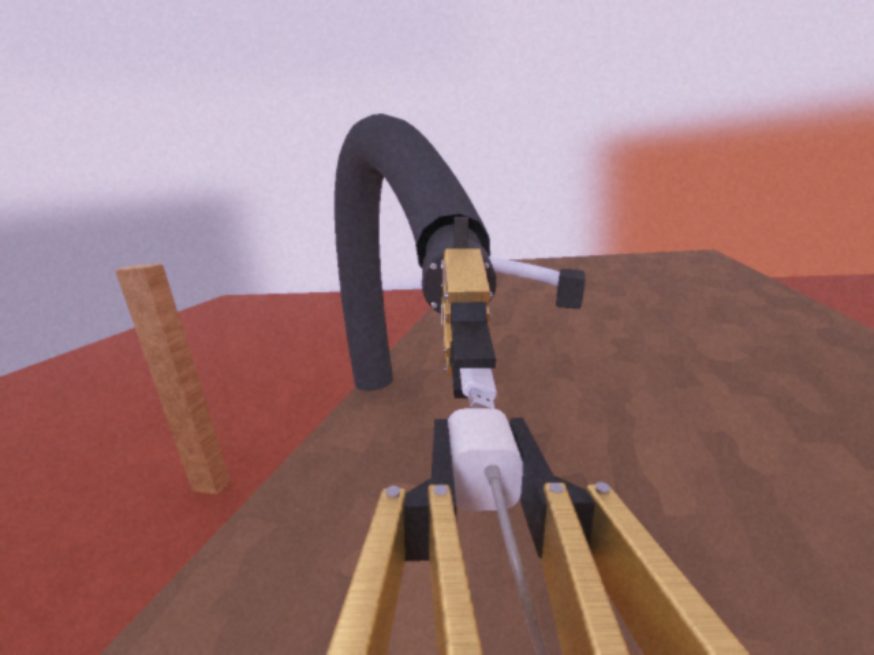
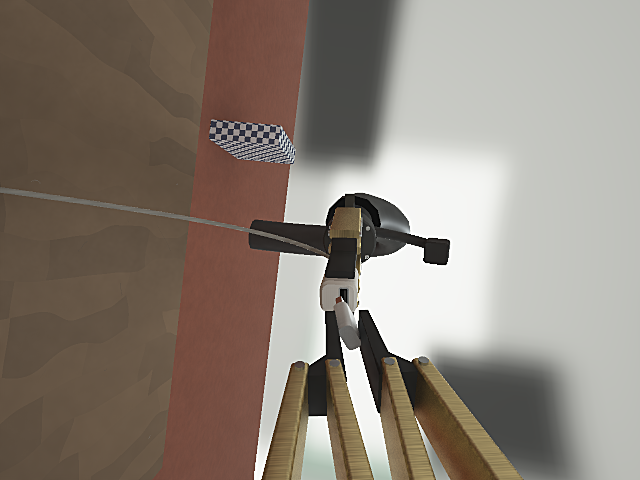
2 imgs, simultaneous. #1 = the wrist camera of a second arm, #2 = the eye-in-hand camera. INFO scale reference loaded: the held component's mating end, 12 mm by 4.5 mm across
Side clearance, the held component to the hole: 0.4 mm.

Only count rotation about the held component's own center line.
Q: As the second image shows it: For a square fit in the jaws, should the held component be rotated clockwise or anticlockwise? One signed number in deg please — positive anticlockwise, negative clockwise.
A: -27.6
